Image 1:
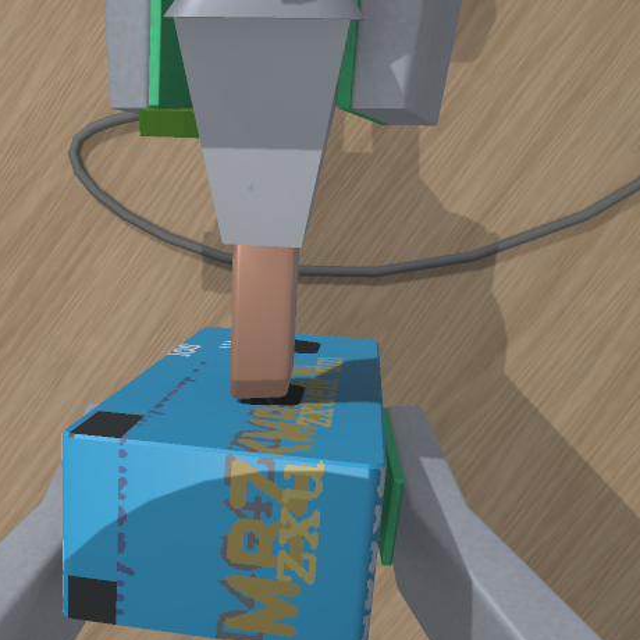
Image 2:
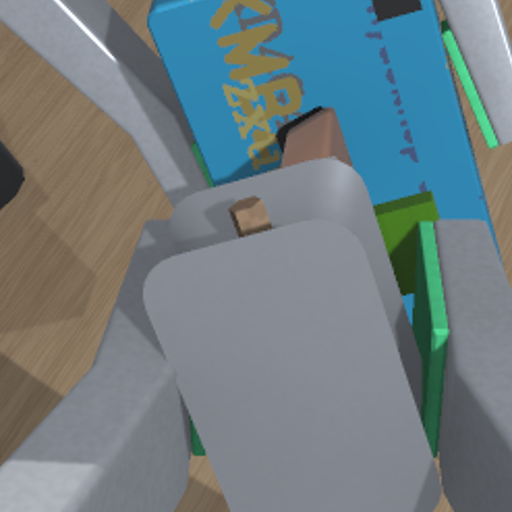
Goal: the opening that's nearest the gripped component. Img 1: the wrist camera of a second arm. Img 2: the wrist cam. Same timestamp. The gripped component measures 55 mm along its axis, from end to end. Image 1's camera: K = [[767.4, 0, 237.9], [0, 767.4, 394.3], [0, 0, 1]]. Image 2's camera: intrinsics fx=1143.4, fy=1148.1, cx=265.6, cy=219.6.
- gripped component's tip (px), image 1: (263,379)
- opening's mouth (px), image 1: (274,393)
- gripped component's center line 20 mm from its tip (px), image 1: (268,226)
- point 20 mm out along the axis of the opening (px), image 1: (285,238)
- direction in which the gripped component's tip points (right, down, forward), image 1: [-0.02, 0.91, 0.42]
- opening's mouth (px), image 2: (313,157)
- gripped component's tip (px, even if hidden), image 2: (323,159)
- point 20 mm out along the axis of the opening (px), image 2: (312,247)
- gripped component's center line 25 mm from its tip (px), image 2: (313,243)
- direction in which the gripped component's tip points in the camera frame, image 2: [0.09, -0.41, 0.91]
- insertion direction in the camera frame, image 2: [0.04, -0.57, 0.82]
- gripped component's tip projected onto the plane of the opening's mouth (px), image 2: (323,151)
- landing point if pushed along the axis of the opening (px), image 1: (263,392)
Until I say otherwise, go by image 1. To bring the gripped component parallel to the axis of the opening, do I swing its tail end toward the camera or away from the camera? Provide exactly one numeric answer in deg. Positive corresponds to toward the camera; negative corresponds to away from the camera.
-10.7
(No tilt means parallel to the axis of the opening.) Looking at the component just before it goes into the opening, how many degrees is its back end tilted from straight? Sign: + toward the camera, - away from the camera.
+10.7°
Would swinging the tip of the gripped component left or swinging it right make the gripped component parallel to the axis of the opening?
left
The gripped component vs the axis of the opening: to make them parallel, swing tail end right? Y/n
yes
